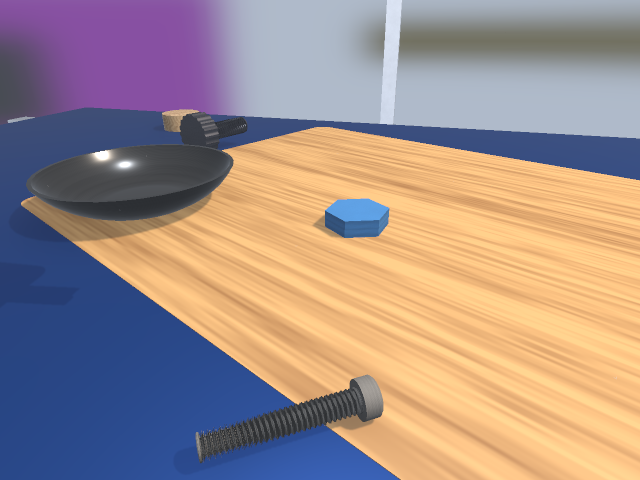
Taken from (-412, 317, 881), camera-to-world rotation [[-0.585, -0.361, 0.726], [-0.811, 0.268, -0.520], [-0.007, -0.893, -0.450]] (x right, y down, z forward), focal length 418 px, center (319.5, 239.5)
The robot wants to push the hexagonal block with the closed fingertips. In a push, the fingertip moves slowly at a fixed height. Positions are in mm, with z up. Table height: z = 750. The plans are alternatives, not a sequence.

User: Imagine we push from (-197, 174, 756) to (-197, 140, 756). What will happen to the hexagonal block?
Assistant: It slides along with almost no turn.

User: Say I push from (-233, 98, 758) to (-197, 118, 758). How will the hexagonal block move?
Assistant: It slides, and turns counterclockwise by about 30° (seen from above).

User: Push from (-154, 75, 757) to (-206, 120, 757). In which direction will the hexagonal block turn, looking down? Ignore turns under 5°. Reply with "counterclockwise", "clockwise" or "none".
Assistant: clockwise

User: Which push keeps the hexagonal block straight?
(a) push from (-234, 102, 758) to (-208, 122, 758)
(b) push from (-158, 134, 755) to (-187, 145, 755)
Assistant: (a)

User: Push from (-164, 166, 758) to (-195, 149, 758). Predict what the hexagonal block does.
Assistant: It slides, and turns counterclockwise by about 15° (seen from above).

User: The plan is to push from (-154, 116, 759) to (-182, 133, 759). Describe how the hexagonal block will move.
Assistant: It slides, and turns counterclockwise by about 10° (seen from above).

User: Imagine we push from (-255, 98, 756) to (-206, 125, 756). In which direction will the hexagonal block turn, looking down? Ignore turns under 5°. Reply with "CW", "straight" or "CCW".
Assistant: straight
